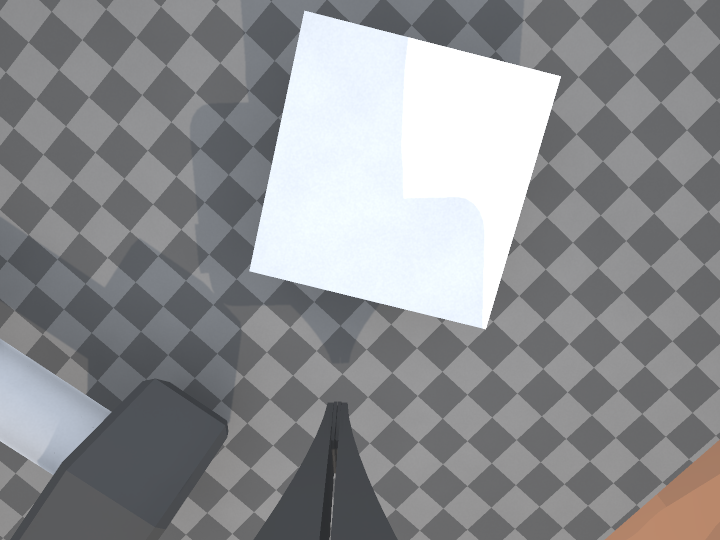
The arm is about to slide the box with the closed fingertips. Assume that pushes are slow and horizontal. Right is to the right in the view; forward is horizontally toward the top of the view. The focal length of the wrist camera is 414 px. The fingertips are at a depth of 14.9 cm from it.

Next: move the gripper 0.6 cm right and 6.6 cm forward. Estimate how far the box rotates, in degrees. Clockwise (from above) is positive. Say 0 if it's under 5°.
9

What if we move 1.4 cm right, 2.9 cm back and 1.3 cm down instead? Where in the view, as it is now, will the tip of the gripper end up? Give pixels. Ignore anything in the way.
(375, 469)

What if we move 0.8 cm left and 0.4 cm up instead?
(315, 423)
